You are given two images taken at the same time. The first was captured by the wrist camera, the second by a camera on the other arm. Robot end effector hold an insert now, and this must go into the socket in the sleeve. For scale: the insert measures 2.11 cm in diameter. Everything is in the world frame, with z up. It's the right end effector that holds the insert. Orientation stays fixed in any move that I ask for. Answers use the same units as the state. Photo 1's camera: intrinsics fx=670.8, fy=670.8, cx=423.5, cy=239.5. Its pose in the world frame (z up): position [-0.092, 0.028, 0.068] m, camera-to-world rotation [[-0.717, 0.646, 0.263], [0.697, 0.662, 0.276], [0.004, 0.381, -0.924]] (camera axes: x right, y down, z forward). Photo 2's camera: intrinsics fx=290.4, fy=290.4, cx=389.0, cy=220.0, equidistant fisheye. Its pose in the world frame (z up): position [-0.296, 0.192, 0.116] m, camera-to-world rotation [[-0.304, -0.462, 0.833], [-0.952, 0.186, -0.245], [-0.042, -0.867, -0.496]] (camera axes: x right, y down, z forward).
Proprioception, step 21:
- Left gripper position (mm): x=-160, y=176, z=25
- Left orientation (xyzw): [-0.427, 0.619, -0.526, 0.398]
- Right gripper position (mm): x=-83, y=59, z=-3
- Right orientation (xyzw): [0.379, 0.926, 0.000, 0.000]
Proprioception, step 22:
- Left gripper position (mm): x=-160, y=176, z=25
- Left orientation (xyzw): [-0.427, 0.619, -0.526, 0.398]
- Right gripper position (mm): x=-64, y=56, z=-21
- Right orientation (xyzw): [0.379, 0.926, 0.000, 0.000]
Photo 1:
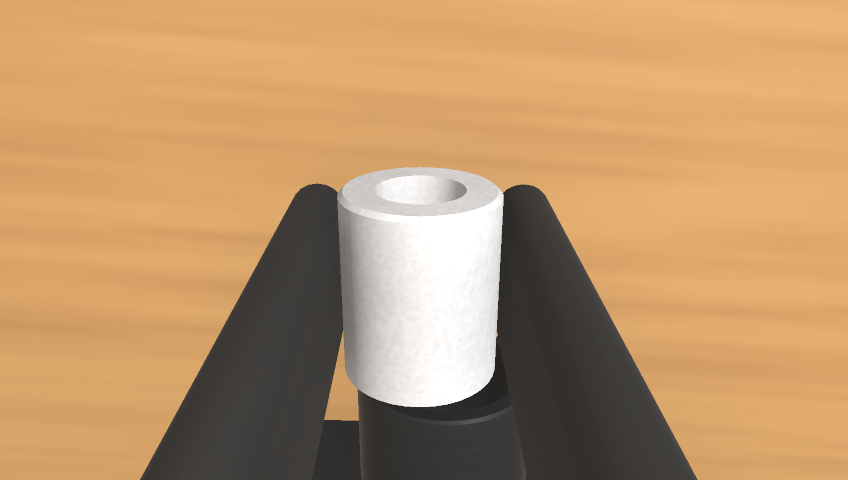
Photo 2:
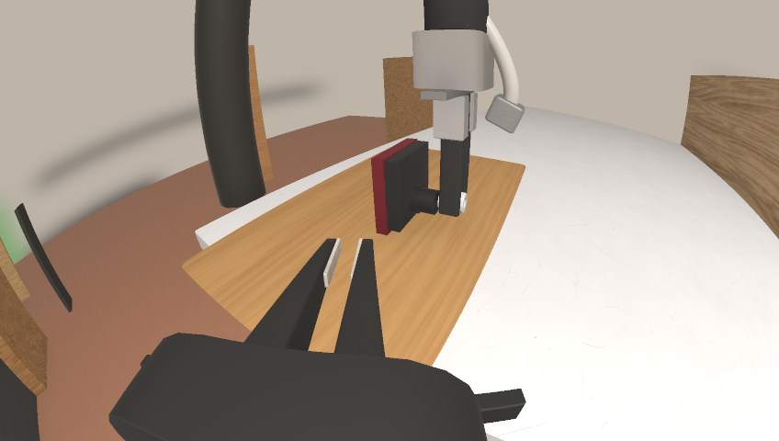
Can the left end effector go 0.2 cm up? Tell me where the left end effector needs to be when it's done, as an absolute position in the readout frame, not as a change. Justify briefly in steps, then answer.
Now at x=-160, y=176, z=25
Move by x=0, y=0, z=2
x: -160 + 0 = -160
y: 176 + 0 = 176
z: 25 + 2 = 27
Answer: x=-160, y=176, z=27
